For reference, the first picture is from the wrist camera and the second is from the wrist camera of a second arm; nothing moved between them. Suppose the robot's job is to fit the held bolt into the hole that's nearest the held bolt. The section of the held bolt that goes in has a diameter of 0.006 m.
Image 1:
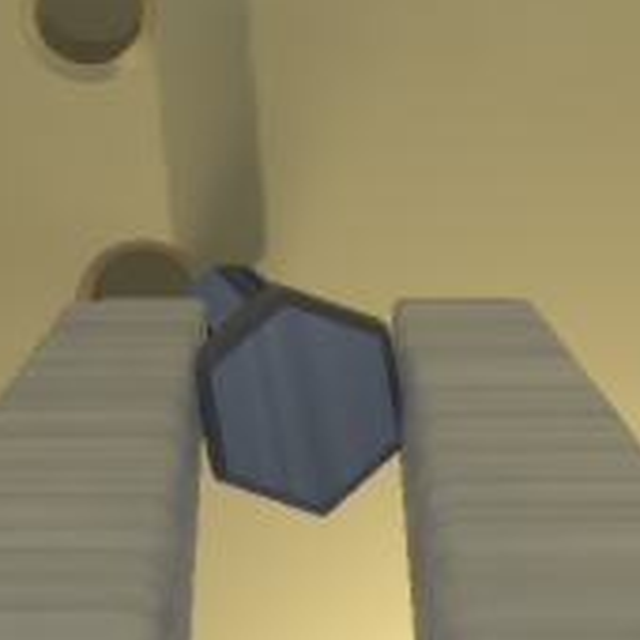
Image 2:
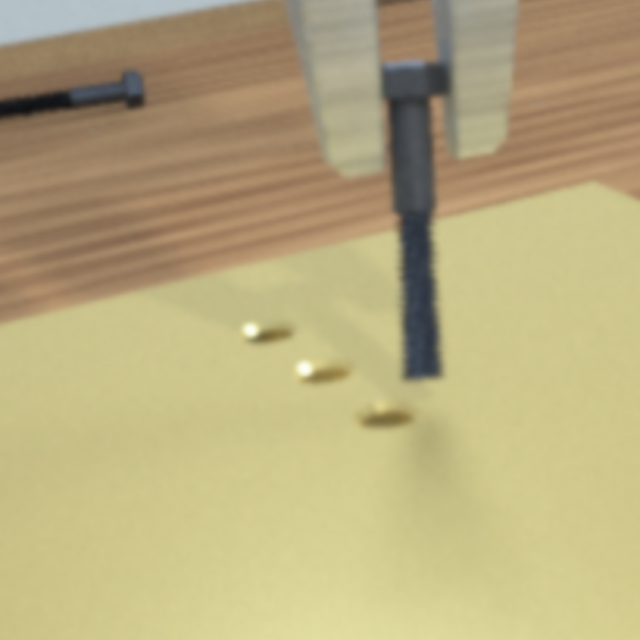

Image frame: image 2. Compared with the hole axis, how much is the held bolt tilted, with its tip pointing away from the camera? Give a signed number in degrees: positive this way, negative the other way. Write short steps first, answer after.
If it were straight, the held bolt would be seen about 68° from end-on
It's seen about 85° from end-on
Its tail end leans 85 - 68 = 17° away from the camera, so its tip points towards the camera
=> -17
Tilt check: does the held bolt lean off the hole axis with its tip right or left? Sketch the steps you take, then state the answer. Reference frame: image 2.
Tip at (423, 378)
30 mm back along its center line: (411, 142)
If it were straight, that would be at (405, 151)
The difference has a component of 7.4 px right
At about 7.81 px/mm, that's 7.4 / 7.81 = 0.9 mm
Its tail end leans asin(0.9 / 30) = 2° that way, so its tip points left
=> left
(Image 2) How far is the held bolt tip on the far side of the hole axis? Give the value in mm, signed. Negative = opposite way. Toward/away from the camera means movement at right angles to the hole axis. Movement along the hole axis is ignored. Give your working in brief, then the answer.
Image 2: tip at (423, 378), hole at (386, 415)
Image 1: tip at (230, 312), hole at (143, 304)
Let g be the gap along the axis, d the offset away from image 2's camera, and s the offset to the right in image 2
s ≈ 5.1 mm
In image 2 it looks 4.1 mm out along the axis: 0.92 g + 0.38 d = 4.1
In image 1 it looks -0.2 mm out along the axis: 0.37 g - 0.92 d + 0.12 s = -0.2
Solving: g = 3.5 mm, d = 2.3 mm
=> 2.3
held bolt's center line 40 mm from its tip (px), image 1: (303, 404)
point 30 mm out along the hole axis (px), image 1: (114, 520)
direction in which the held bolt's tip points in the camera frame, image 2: [0.06, 0.99, -0.13]
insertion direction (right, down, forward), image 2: [0.07, 0.98, 0.16]
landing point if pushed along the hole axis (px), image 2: (425, 404)
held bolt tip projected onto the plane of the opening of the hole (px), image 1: (231, 291)
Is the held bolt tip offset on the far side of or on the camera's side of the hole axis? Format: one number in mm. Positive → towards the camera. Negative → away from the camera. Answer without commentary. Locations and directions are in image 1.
1.4
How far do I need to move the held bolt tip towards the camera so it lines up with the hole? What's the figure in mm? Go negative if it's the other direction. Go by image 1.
-1.4
